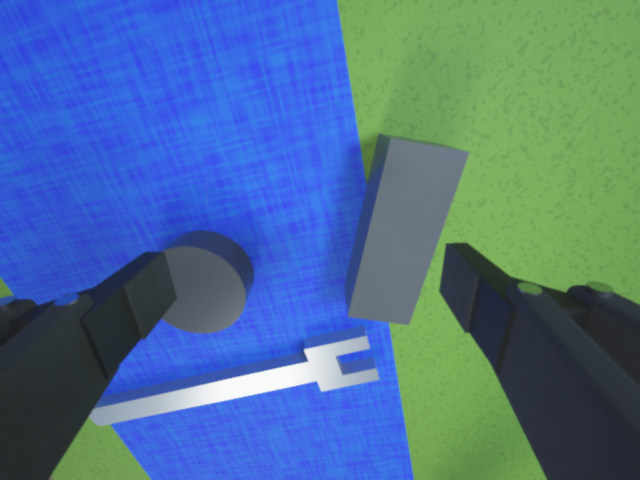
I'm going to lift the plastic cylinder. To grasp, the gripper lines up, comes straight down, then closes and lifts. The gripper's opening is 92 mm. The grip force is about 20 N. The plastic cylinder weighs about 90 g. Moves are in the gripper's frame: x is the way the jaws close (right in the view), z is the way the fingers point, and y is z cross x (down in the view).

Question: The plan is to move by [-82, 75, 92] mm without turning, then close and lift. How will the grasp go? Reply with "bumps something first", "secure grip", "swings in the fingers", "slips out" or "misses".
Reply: secure grip

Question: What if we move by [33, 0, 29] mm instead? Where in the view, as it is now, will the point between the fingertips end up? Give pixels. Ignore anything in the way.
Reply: [386, 235]

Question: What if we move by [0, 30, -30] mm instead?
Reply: [304, 416]

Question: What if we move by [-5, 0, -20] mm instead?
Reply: [282, 307]

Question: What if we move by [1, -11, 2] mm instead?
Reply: [306, 239]

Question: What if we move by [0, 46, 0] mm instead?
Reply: [312, 372]

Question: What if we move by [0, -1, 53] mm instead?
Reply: [311, 216]

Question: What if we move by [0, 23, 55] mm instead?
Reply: [313, 257]

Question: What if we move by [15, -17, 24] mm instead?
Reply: [344, 200]
